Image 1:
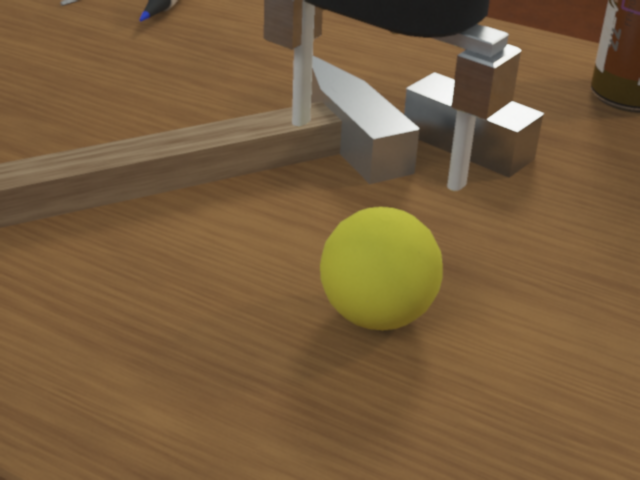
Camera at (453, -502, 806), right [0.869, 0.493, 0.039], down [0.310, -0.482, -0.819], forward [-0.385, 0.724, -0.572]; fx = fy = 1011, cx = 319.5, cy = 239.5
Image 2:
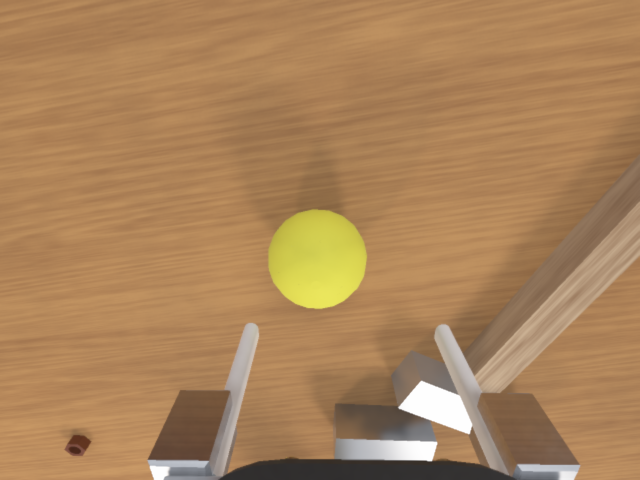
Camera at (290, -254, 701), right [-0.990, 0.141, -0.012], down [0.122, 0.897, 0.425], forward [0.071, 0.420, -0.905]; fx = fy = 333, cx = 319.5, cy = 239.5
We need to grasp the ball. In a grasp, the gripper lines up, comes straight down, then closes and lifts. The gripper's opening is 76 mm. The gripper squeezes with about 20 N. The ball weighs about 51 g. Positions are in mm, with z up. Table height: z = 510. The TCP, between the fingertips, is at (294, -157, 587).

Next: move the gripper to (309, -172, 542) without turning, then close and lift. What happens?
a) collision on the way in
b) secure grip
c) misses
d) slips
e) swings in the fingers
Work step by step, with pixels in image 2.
Open fingertips: (239, 254) and (380, 255)
Their height above the table: 32 mm
Way in: clear.
The fingers overlap it by 22 mm from their tips.
Width at the pads: 52 mm
Once gripped, the pads press on it about 15° from head-on.
Weight: about 51 g
Center of mass: (317, 258), 5 mm horizontally from the middle of where it's gripped
The pads can hold that.
Answer: b
